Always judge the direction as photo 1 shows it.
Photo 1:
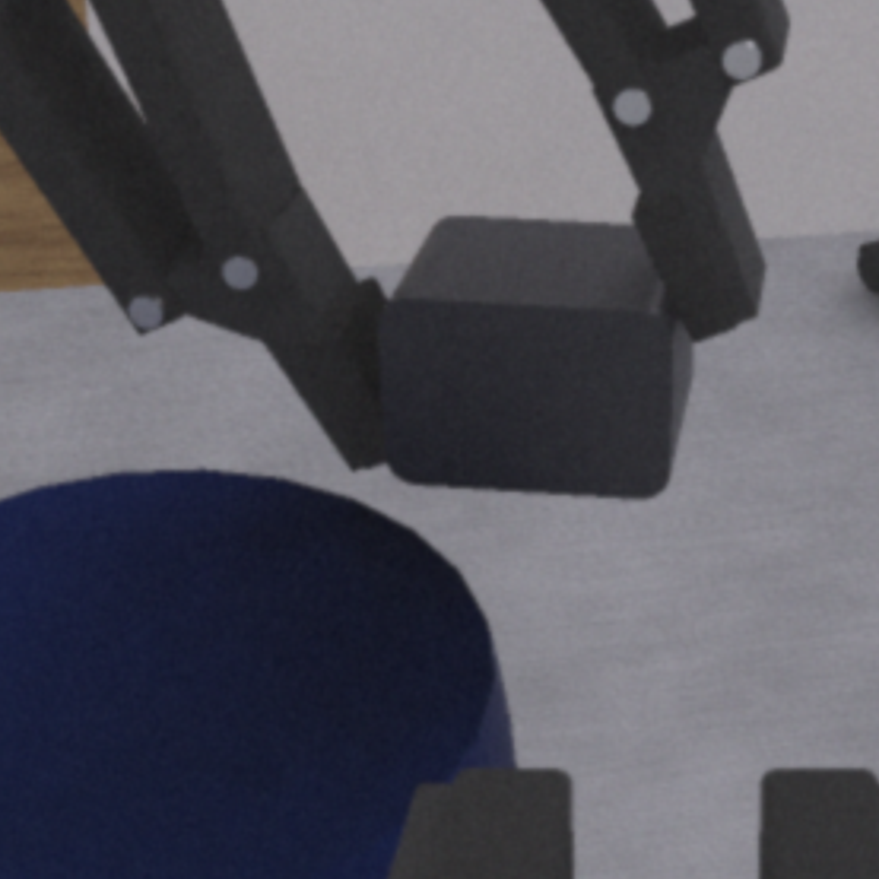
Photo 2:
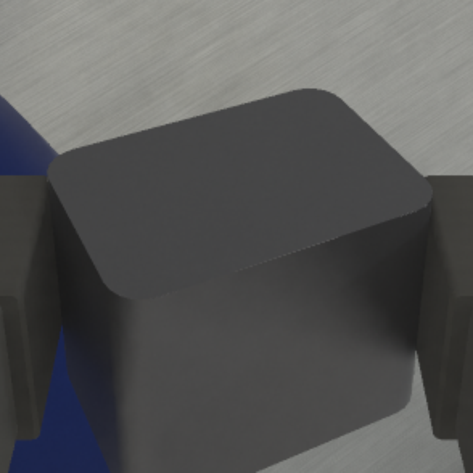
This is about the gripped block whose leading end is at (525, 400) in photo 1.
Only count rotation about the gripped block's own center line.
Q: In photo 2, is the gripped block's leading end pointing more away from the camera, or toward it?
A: away
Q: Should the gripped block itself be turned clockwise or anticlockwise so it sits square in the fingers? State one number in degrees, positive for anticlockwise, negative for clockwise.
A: 26
